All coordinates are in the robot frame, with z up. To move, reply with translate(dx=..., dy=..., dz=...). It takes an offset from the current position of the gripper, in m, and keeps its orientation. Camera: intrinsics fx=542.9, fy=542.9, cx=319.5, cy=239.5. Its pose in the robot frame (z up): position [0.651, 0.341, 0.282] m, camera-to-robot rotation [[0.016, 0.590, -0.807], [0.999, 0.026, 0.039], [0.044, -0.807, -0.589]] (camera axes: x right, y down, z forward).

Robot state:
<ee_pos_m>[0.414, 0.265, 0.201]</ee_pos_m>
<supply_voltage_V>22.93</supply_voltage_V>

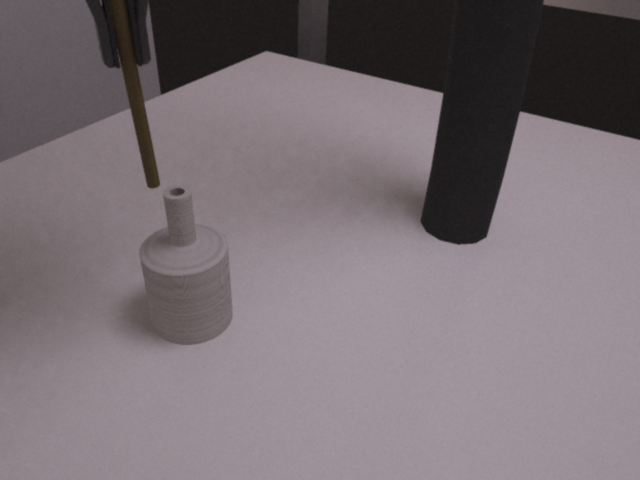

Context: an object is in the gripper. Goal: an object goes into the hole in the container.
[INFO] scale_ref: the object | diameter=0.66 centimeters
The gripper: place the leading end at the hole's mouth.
translate(dx=-0.007, dy=0.010, dz=-0.008)
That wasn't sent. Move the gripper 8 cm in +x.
translate(dx=0.080, dy=0.000, dz=0.000)
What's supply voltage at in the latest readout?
22.93 V
